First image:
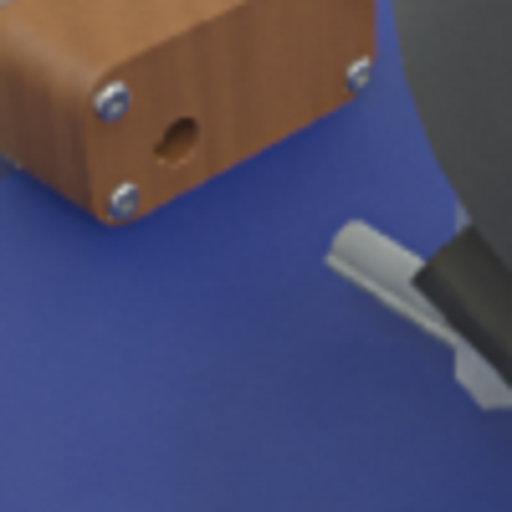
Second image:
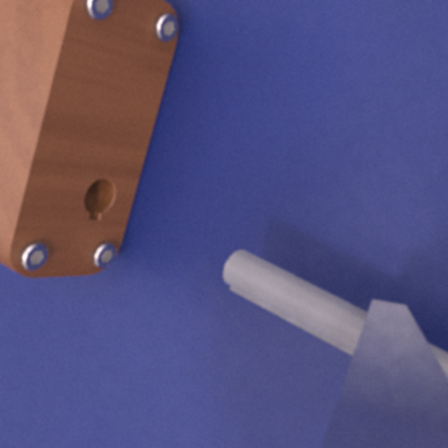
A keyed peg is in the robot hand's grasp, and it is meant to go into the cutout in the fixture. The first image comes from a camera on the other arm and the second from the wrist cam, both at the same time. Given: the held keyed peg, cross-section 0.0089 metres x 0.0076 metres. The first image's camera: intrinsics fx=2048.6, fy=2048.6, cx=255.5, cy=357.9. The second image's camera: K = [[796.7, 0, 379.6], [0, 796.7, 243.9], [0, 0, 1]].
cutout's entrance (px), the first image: [180, 141]
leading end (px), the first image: [347, 242]
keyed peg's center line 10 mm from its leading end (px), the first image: [391, 271]
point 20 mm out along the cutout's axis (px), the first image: [260, 189]
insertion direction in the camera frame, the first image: [-0.67, -0.45, 0.59]
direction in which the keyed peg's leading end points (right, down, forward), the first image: [-0.65, -0.47, 0.60]
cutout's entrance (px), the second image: [100, 196]
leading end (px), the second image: [234, 266]
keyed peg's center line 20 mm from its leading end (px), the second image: [312, 306]
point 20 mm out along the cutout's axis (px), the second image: [163, 226]
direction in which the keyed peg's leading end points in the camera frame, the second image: [-0.83, -0.38, 0.42]
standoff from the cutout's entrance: 41.3 mm
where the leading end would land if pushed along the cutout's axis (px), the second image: [97, 200]
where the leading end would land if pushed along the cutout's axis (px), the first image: [176, 140]
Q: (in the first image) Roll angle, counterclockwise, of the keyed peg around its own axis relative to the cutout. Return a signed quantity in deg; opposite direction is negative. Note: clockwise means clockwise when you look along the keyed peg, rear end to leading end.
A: 16
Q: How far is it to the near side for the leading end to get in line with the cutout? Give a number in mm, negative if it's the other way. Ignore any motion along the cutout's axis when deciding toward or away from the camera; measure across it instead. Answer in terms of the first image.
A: -1.1
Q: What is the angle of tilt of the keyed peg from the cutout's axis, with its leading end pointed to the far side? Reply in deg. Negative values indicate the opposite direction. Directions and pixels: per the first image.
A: 1
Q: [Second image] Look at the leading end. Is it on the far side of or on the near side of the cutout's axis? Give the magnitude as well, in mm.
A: 0.4 mm to the near side
